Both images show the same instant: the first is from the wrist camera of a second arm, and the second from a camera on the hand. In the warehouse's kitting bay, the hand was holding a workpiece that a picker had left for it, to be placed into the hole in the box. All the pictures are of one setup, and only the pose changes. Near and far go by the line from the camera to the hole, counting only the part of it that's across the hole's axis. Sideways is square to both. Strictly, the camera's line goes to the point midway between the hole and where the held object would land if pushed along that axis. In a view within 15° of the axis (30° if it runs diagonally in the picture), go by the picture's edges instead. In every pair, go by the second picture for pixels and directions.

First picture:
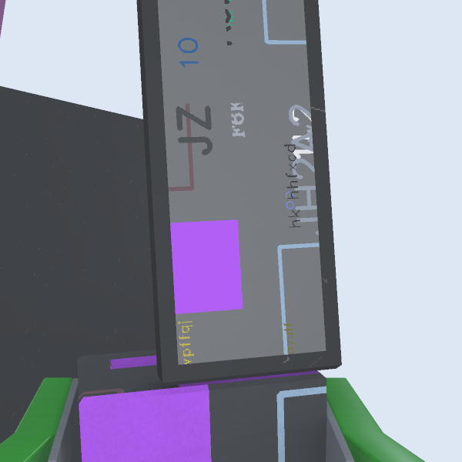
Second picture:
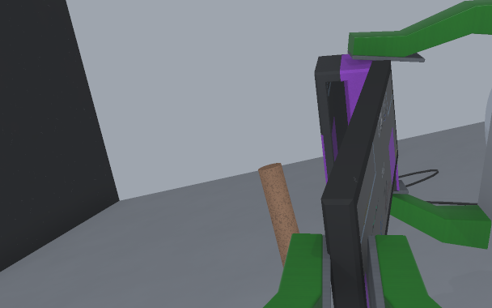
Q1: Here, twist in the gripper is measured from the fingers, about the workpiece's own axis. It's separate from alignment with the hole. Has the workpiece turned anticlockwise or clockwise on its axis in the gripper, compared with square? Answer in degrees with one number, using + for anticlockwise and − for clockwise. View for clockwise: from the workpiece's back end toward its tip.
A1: +6.3
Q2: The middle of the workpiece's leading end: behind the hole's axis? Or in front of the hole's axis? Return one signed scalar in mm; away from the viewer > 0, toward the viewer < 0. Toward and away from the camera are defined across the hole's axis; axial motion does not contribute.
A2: -11.4
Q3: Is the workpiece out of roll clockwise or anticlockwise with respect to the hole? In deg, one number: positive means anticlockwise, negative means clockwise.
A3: +0.5
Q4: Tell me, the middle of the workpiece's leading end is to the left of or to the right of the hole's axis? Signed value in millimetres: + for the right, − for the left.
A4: +20.5
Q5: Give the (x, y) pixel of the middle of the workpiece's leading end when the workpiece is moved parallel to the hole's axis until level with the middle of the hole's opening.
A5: (385, 107)
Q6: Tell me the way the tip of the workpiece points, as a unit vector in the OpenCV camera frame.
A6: [0.23, -0.28, 0.93]

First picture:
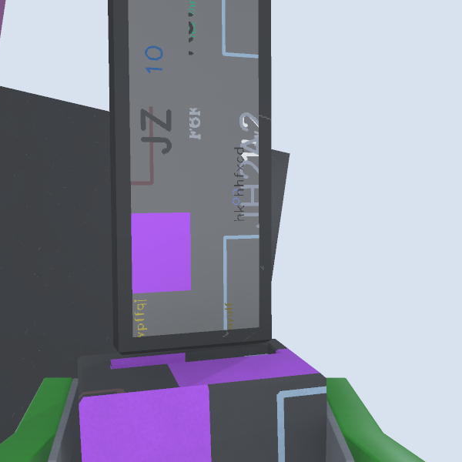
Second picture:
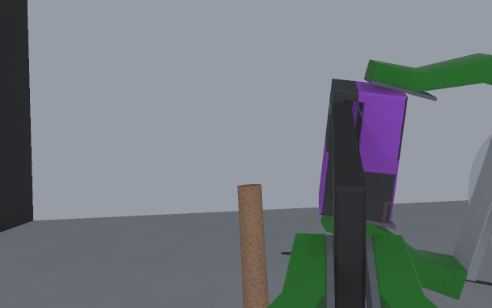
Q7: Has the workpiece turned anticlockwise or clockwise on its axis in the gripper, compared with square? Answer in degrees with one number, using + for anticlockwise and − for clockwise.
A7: +0.1
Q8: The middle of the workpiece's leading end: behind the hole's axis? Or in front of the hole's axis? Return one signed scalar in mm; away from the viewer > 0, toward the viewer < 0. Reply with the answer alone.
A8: -1.4
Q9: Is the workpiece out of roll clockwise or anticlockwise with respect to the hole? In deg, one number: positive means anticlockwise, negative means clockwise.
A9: +6.4
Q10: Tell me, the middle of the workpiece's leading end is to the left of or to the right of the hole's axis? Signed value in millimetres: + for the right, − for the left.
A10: -2.9
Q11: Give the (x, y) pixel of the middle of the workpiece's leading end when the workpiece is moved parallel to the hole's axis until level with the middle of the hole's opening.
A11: (341, 149)
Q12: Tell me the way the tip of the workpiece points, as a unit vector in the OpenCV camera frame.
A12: [0.07, -0.10, 0.99]

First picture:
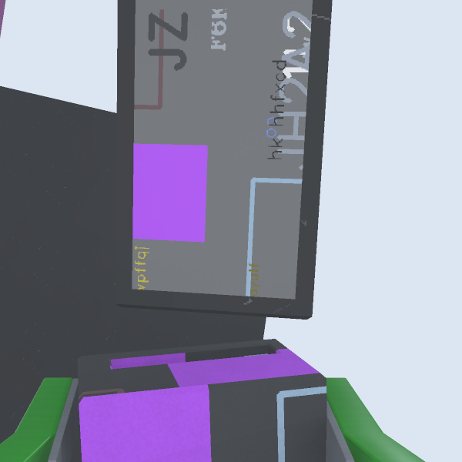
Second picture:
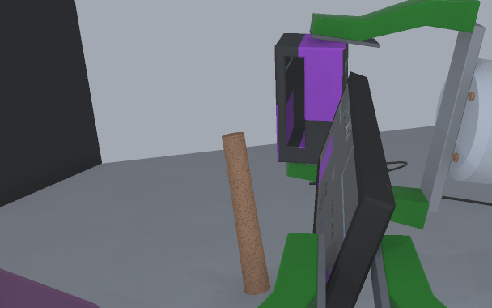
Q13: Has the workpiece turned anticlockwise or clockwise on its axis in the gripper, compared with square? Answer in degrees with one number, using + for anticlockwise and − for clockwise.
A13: -18.9
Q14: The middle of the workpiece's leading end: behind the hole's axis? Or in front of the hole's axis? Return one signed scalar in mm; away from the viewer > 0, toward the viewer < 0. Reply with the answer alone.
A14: -6.4
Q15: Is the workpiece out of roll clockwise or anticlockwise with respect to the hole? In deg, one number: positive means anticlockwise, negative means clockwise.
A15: -18.8
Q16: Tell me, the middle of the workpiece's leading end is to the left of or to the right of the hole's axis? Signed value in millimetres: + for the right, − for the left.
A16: +23.9
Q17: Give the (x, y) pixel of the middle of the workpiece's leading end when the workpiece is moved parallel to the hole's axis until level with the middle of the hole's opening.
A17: (344, 105)
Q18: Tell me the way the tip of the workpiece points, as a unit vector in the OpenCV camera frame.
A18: [0.07, -0.23, 0.97]

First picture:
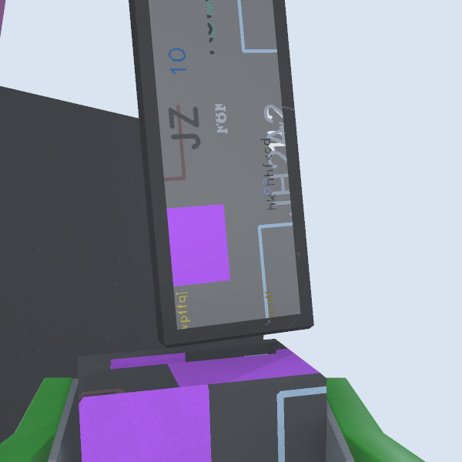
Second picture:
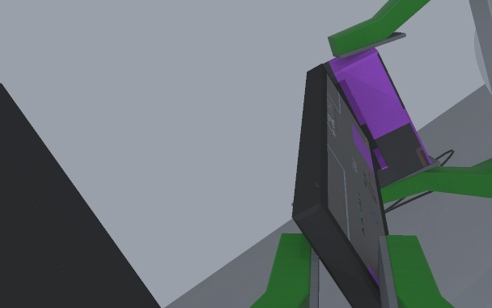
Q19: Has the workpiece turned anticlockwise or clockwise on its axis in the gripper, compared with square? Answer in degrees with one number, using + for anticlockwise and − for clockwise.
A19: +30.4
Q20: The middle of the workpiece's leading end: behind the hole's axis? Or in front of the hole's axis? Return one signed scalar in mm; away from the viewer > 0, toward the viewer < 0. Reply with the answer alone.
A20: -13.5
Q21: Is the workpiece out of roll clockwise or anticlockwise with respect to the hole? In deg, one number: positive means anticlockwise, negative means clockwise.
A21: +4.3
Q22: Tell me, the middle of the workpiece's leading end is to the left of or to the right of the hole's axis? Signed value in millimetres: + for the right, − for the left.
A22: -3.8
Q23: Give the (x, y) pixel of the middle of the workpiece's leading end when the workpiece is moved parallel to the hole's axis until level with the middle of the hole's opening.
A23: (339, 106)
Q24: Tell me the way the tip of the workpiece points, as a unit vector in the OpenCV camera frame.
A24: [0.05, -0.27, 0.96]
